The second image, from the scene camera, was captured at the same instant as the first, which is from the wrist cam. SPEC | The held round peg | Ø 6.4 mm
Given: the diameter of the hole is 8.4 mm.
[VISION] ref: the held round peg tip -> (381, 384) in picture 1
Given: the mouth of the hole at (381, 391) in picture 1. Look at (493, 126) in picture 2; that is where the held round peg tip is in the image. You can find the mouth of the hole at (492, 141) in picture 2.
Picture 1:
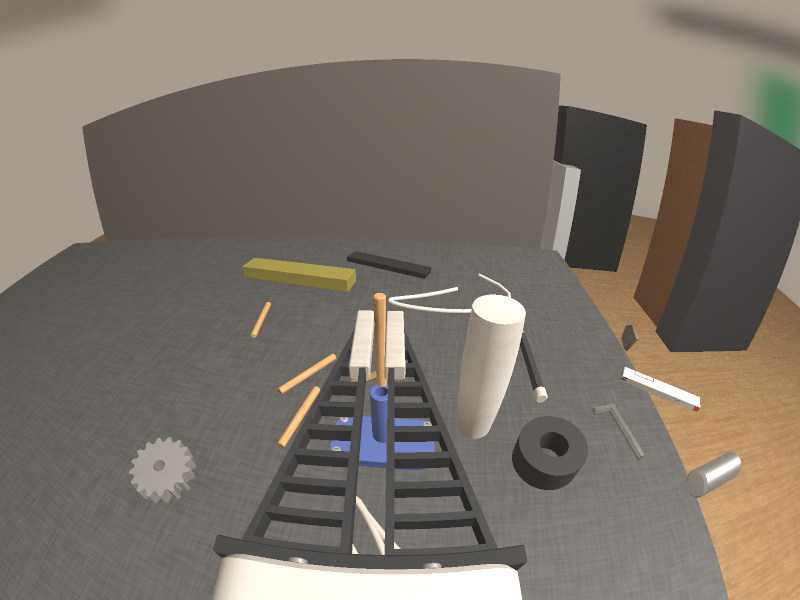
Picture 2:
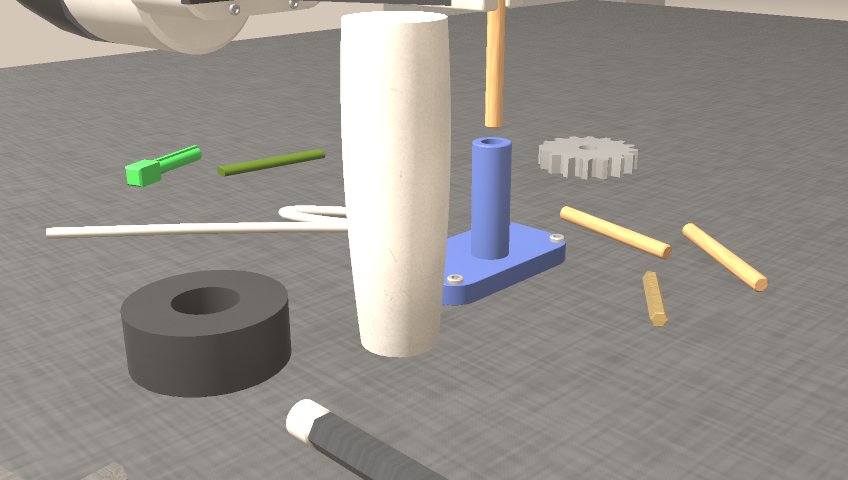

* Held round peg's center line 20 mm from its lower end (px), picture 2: (494, 73)

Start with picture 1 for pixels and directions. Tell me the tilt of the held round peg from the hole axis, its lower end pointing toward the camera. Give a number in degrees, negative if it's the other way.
0
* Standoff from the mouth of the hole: 6 mm
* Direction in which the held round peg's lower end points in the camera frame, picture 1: [0.00, 0.86, 0.51]
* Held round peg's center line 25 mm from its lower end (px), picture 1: (381, 352)
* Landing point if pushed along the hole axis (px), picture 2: (493, 142)
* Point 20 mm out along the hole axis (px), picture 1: (380, 368)
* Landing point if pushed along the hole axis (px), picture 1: (382, 390)
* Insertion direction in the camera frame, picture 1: [0.00, 0.86, 0.51]

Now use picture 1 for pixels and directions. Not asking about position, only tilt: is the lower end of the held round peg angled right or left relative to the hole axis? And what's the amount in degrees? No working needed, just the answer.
0°
